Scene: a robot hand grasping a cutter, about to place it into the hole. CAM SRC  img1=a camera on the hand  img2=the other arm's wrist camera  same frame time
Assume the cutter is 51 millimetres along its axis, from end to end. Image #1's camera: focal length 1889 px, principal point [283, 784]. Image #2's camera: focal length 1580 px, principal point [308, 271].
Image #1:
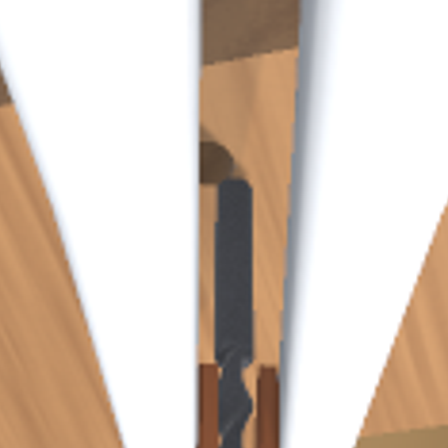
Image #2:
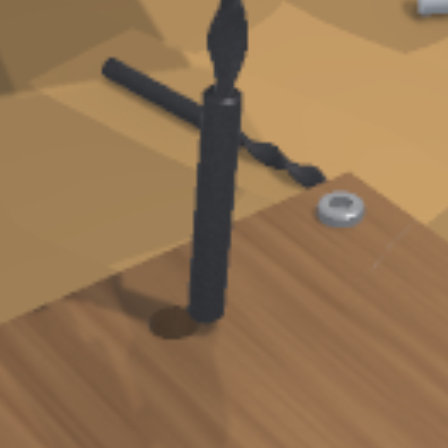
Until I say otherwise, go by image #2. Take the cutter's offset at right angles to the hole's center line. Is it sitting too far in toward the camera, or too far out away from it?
Too far in toward the camera
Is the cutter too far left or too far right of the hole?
right
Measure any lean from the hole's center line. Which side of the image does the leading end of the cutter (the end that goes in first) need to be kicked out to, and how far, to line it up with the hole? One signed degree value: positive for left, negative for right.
-6°
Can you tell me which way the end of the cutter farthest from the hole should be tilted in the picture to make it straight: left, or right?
Left
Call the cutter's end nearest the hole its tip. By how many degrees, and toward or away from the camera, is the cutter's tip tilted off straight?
2 degrees, toward the camera.
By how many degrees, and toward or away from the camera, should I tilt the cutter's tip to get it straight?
2 degrees, away from the camera.
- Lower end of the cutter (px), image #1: [234, 190]
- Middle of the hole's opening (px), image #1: [208, 164]
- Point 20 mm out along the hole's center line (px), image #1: [179, 306]
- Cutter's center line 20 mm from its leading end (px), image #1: [234, 335]
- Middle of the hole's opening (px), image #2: [174, 322]
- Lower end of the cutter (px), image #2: [205, 314]
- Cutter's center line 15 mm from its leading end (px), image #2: [216, 174]
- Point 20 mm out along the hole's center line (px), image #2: [161, 138]
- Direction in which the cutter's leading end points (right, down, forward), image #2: [-0.10, 0.81, 0.57]
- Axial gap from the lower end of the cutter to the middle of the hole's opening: 1 mm
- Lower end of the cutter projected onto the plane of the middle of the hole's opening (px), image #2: [206, 326]
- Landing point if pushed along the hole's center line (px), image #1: [235, 181]
